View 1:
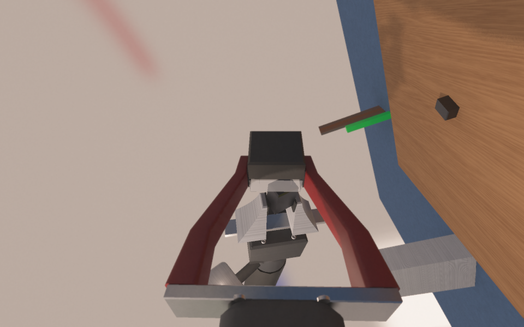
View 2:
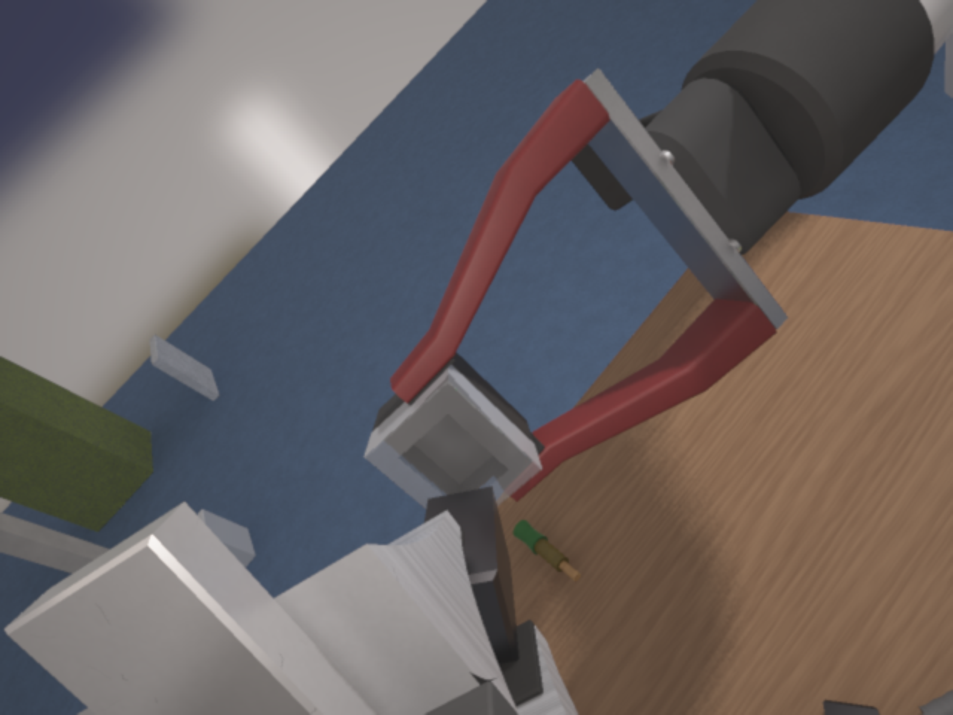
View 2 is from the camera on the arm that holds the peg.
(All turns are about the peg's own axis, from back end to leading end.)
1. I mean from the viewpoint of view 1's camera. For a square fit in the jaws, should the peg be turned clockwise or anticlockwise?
Clockwise
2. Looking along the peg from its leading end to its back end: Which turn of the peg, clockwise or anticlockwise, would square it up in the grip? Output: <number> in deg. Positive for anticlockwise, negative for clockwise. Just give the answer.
-21
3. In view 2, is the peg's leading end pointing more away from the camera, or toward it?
Away
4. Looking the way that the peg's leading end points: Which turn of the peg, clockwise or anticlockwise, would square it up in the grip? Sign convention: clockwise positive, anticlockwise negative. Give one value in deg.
-21
